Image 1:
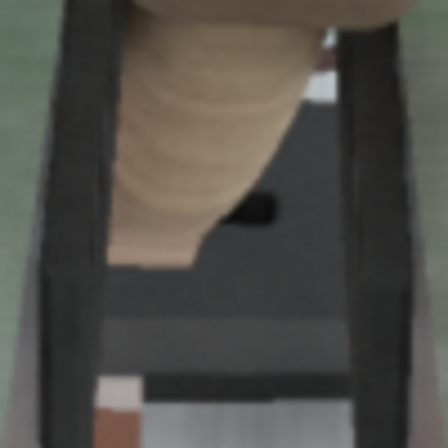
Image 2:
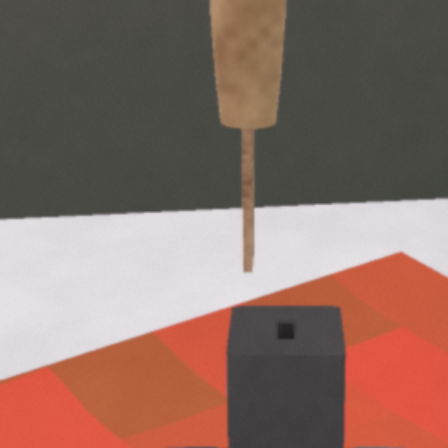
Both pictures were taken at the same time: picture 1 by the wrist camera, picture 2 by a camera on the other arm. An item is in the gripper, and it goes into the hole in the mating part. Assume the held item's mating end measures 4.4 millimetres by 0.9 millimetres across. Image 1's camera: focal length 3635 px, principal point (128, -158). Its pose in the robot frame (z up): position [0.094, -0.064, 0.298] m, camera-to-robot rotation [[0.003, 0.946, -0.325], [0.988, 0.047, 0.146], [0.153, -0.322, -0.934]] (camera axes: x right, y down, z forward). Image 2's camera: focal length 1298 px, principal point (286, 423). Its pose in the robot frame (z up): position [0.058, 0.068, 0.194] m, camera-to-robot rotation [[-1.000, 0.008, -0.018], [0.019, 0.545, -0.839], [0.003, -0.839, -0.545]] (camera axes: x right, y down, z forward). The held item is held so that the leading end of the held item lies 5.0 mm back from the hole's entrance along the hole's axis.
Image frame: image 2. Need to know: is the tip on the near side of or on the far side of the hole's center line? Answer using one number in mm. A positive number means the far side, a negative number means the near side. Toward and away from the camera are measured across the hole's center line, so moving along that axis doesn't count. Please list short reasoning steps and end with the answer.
Image 2: tip at (248, 264), hole at (286, 329)
Image 1: tip at (141, 255), hole at (221, 207)
Let g be the gap along the axis, d the offset away from image 2's camera, and s the offset to the right in image 2
s ≈ -3.4 mm
In image 2 it looks 5.9 mm out along the axis: 0.95 g + 0.32 d = 5.9
In image 1 it looks -3.5 mm across the axis (right is positive): -1.0 d - 0.02 s = -3.5
Solving: g = 5.0 mm, d = 3.6 mm
Answer: 3.6
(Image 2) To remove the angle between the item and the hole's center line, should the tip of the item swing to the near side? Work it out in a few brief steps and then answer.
Tip at (248, 264)
20 mm back along its center line: (248, 40)
If it were straight, that would be at (245, 37)
The difference has a component of 2.7 px to the near side
At about 1.38 px/mm, that's 2.7 / 1.38 = 2.0 mm
Its back end leans asin(2.0 / 20) = 6° that way, so its tip points to the far side
Answer: yes
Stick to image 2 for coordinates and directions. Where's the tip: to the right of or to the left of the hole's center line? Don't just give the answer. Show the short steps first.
Tip at (248, 264), hole at (286, 329)
Gap along the axis ≈ 5.0 mm
Pushed straight in, it lands at (249, 317)
Its miss has a component of 36.8 px left
Scale that way ≈ 10.93 px/mm
Offset = 36.8 / 10.93 = 3.4 mm
Answer: left
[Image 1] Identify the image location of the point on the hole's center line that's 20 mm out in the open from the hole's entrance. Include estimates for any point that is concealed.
(222, 94)
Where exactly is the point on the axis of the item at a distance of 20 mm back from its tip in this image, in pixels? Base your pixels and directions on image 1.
(181, 139)
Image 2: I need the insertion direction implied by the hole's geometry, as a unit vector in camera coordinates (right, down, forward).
[0.00, 0.92, 0.39]
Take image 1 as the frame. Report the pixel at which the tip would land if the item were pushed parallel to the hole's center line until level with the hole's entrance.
(143, 279)
